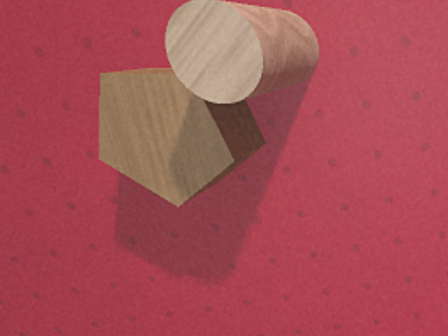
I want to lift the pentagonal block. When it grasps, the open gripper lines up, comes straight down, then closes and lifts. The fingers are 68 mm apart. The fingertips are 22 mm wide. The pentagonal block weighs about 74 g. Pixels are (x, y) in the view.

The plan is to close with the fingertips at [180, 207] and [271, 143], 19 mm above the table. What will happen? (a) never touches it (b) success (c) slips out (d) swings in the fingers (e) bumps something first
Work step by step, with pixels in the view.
Way in: clear.
The fingers overlap it by 22 mm from their tips.
Width at the pads: 47 mm
Once gripped, the pads press on it about 20° from head-on.
Weight: about 74 g
Center of mass: [184, 129], 26 mm horizontally from the middle of where it's gripped
The pads can hold that.
Answer: b
